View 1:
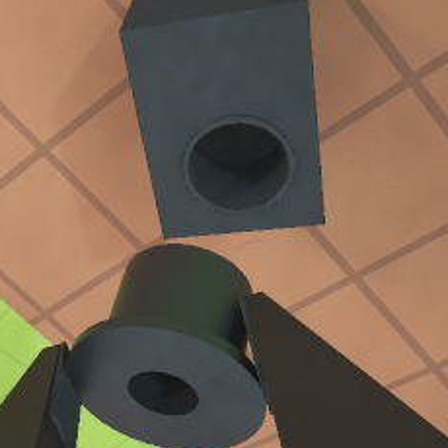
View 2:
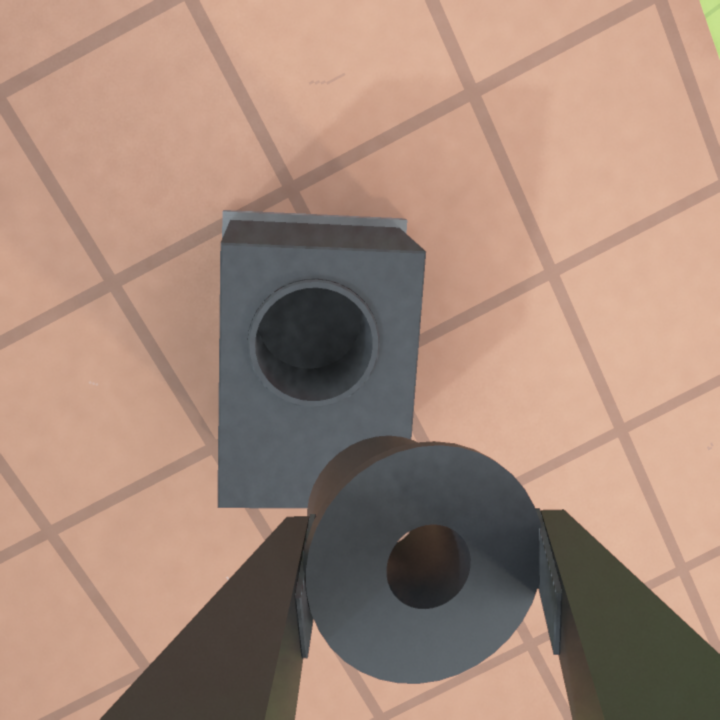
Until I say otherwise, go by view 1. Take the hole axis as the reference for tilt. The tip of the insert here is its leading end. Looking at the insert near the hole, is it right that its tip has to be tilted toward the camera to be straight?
No
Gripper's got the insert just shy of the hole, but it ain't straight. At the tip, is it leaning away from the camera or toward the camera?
Toward
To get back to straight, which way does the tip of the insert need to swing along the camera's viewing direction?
Away from the camera
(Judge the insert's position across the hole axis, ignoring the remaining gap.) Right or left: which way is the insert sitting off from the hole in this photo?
left
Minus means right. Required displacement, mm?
-9.1 mm
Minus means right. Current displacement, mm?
9.1 mm
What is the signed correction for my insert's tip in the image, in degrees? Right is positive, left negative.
-7°
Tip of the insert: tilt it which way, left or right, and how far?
7° to the left
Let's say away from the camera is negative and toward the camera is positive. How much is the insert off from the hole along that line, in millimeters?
+7.6 mm
